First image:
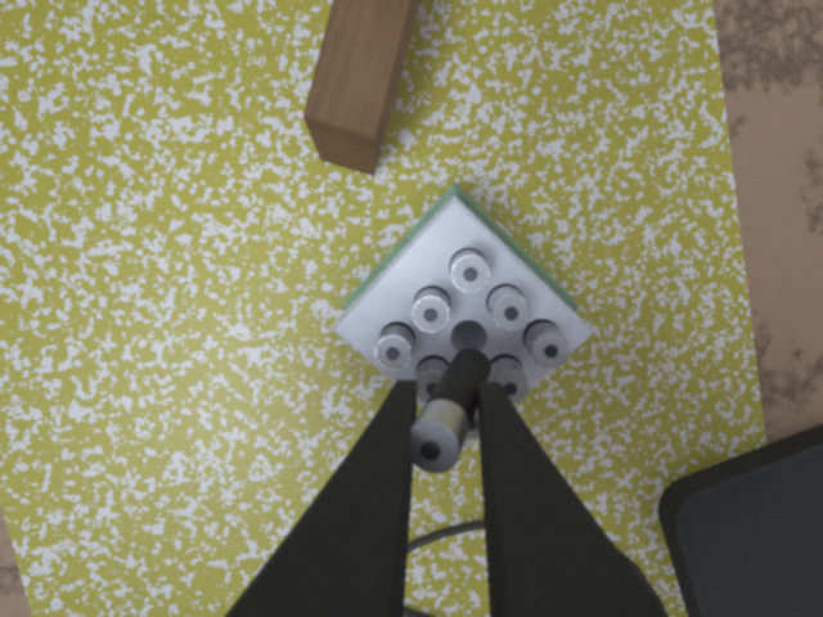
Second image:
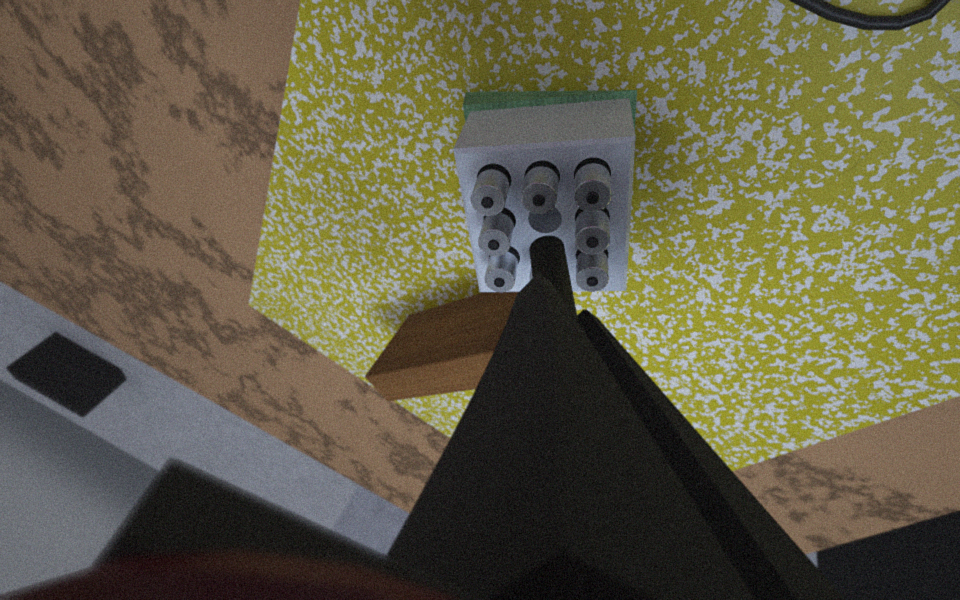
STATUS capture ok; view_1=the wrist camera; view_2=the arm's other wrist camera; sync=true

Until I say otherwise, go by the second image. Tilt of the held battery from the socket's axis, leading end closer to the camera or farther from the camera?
Closer
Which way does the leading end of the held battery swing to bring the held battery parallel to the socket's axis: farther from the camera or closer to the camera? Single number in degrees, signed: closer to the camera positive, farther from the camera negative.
-7
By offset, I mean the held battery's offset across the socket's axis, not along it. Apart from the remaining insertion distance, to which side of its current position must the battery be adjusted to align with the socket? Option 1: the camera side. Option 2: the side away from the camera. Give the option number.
2
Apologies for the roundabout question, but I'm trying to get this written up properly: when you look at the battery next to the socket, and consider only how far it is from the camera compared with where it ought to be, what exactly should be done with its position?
Move it farther from the camera
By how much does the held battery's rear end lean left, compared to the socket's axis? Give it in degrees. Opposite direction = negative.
-10
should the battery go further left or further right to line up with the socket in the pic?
further left
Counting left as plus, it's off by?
-1.5 mm
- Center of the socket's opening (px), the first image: [468, 337]
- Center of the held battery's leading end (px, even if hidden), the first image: [471, 366]
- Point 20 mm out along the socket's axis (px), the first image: [472, 359]
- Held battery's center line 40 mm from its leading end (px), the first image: [436, 438]
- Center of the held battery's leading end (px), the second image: [546, 247]
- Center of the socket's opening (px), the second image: [544, 219]
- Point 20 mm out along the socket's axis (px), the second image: [540, 254]
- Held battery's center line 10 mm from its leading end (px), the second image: [550, 271]
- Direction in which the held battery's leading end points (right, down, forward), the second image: [-0.02, -0.75, 0.66]
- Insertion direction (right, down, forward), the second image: [0.16, -0.66, 0.74]
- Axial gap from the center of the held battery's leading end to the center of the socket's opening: 18.7 mm
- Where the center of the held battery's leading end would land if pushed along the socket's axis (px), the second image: [550, 214]
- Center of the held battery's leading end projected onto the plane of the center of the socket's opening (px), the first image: [468, 345]
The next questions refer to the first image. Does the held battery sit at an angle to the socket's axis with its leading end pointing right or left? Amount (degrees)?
Right, 12°
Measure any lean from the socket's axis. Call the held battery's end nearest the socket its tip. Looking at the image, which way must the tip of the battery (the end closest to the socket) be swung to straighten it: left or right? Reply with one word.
left
